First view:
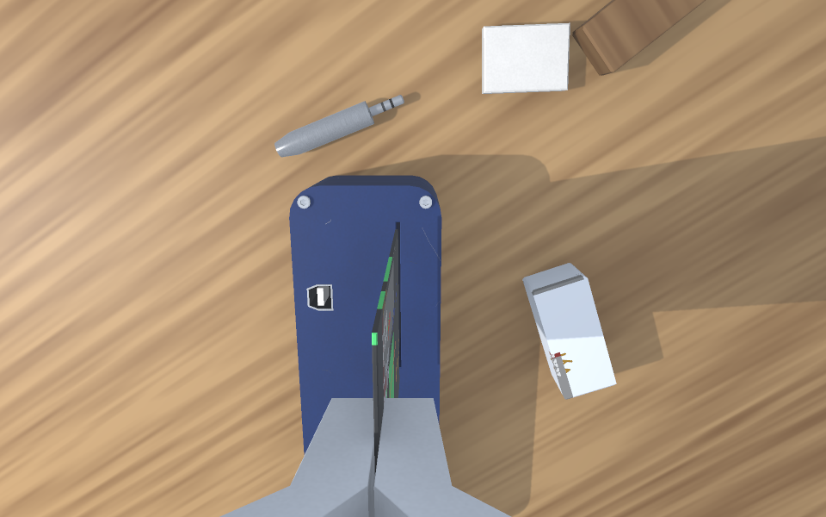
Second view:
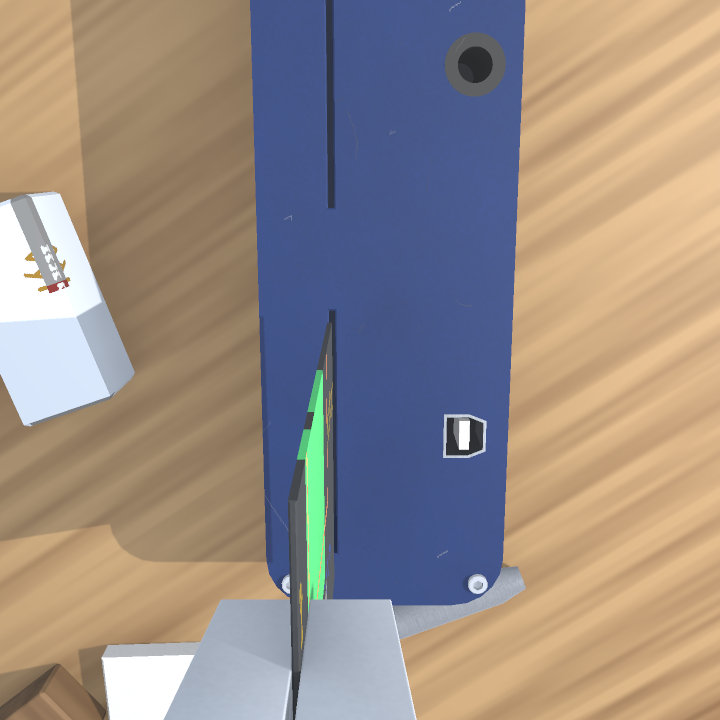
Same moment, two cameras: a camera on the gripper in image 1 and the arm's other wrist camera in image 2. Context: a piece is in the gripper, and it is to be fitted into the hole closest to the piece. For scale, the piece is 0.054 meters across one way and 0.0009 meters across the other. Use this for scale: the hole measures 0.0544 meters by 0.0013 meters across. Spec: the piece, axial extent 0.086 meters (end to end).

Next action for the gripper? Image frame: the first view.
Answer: It's lined up and straight, so slide it straight in.
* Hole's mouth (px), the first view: (398, 297)
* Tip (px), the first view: (397, 308)
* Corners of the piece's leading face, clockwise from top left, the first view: (395, 233), (398, 233), (399, 378), (396, 378)
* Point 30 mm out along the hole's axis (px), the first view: (394, 330)
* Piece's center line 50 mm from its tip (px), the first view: (389, 380)
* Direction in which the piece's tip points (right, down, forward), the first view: [0.00, -0.24, 0.97]
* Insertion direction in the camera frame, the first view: [0.00, -0.25, 0.97]
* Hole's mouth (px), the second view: (333, 436)
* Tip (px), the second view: (330, 454)
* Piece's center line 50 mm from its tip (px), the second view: (317, 576)
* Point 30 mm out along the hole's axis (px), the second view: (327, 489)
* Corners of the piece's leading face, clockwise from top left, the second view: (327, 329), (332, 329), (334, 571), (330, 571)
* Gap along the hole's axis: 11.4 mm
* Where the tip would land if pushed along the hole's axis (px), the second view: (333, 436)
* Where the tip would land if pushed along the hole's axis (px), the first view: (398, 297)
